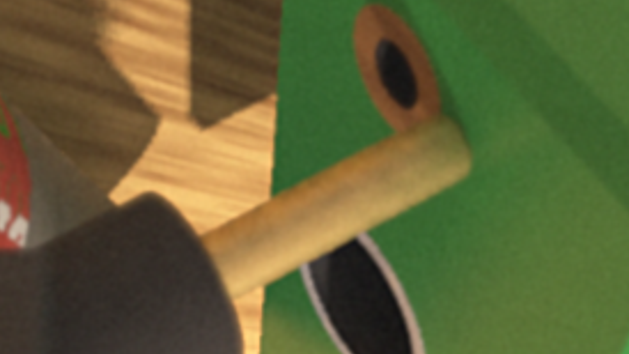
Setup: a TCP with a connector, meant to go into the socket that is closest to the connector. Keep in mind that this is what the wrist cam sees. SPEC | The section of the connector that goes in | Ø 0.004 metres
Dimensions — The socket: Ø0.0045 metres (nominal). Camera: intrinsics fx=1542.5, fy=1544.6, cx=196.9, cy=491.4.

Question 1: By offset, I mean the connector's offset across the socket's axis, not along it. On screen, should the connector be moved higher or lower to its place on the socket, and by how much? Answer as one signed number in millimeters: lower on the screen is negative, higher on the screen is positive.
+5.0 mm
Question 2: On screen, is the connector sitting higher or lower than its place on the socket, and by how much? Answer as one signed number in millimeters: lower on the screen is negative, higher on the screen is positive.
-5.0 mm
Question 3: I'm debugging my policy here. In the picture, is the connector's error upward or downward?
Downward
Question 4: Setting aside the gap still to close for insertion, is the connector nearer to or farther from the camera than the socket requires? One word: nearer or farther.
nearer
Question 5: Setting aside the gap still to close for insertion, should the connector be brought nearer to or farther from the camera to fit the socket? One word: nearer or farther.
farther
